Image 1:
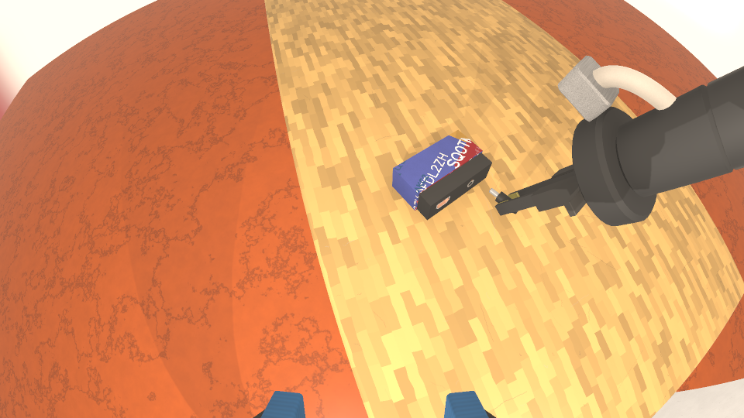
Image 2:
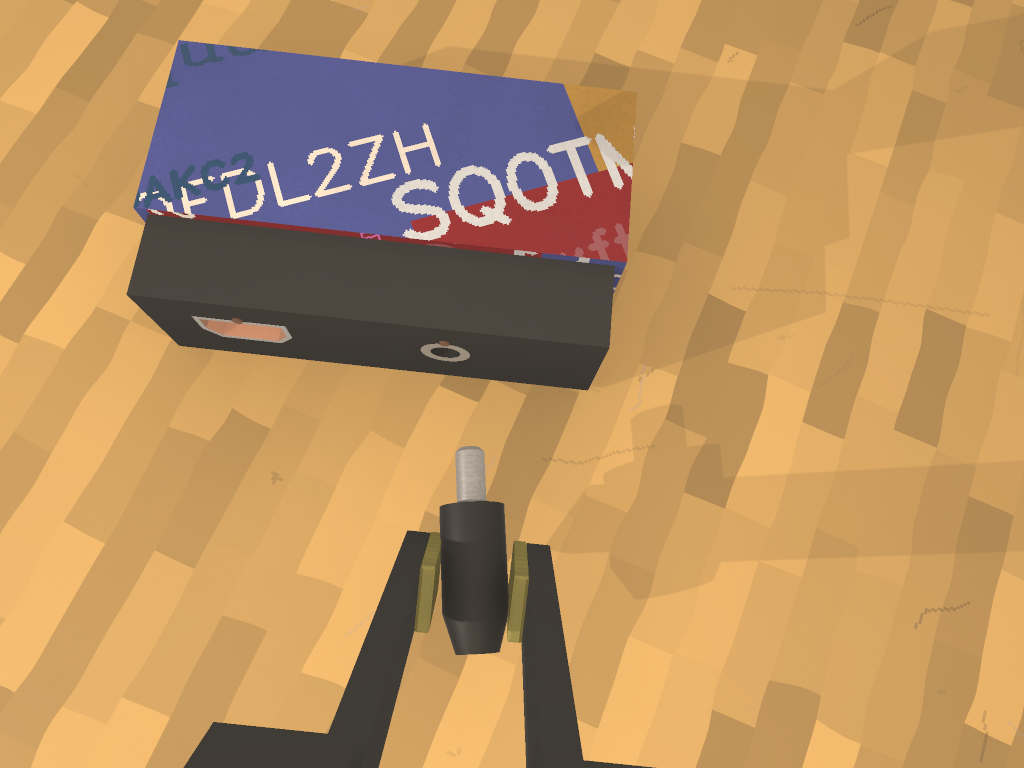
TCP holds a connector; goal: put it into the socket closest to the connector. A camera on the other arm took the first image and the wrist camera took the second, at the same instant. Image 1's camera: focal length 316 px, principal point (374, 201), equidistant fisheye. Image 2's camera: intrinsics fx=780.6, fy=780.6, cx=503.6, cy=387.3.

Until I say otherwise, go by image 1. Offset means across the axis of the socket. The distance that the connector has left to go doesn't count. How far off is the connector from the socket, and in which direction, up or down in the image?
10 mm up
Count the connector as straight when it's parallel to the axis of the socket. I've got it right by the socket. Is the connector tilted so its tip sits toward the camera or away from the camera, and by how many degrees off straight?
Tip toward the camera, 5°
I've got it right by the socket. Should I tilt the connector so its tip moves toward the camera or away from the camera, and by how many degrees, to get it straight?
Tip away from the camera, 5°
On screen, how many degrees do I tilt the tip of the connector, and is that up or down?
7°, up
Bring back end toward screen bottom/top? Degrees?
Toward screen bottom, 7°
